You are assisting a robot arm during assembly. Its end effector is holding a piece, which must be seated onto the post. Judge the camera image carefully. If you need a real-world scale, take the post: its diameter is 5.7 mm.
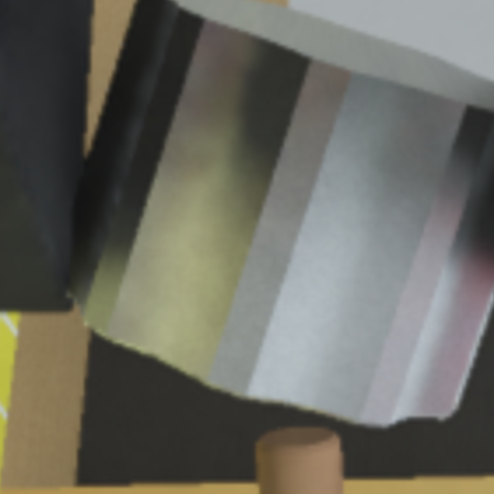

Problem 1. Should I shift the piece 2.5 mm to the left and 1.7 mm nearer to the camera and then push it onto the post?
No. That move goes the wrong way. Swing the piece's rear end 22 degrees to the left and 3 degrees further from the camera, pivoting on its leading end. Move the piece 2.5 mm to the right and 1.7 mm nearer to the camera. Then slide it straight on.
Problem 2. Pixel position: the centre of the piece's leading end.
[253, 338]
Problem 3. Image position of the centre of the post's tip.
[297, 436]
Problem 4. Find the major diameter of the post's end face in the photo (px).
84
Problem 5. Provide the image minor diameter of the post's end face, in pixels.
23
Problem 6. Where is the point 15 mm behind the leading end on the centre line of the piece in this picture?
[321, 131]
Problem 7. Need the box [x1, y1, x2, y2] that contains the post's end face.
[255, 425, 339, 448]
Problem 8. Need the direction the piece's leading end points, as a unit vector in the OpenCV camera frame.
[-0.31, 0.94, 0.14]
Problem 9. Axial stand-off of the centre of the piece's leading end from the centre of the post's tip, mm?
6.6 mm
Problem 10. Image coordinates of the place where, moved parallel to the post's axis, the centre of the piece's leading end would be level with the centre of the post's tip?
[260, 432]
